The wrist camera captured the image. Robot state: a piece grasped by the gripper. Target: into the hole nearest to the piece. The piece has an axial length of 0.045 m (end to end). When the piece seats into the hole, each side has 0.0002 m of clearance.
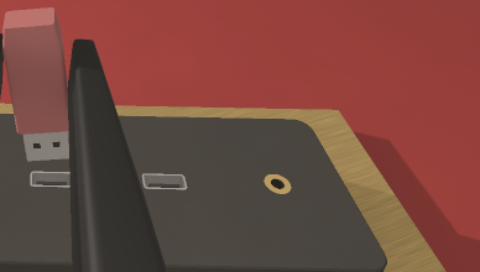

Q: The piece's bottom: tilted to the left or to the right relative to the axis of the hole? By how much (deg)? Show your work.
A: Bottom at (48, 154)
30 mm back along its center line: (36, 67)
If it were straight, that would be at (50, 67)
The difference has a component of 14.2 px to the left
At about 3.98 px/mm, that's 14.2 / 3.98 = 3.6 mm
Its back end leans asin(3.6 / 30) = 7° that way, so its bottom points to the right
Answer: 7° right

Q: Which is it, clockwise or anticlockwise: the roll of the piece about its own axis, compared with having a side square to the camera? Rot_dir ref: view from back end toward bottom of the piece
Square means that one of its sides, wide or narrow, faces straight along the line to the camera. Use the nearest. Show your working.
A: Across its bottom, its midline runs from (27, 155) to (70, 153)
Square to the camera, that would run from (27, 157) to (70, 151)
So it's rolled about 7° clockwise
Answer: clockwise

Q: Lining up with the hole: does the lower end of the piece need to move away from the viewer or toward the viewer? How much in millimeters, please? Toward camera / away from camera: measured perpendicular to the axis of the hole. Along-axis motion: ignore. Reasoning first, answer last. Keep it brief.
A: Bottom at (48, 154), hole at (51, 179)
Gap along the axis ≈ 22.8 mm
Pushed straight in, it lands at (47, 209)
Its miss has a component of 30.8 px toward the viewer
Scale that way ≈ 2.62 px/mm
Offset = 30.8 / 2.62 = 11.8 mm
Answer: 11.8 mm away

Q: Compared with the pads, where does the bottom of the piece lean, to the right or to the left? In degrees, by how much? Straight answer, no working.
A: 11° right
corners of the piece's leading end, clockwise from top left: (27, 150), (70, 147), (70, 159), (27, 161)
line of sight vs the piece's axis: 45°
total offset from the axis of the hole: 11.8 mm
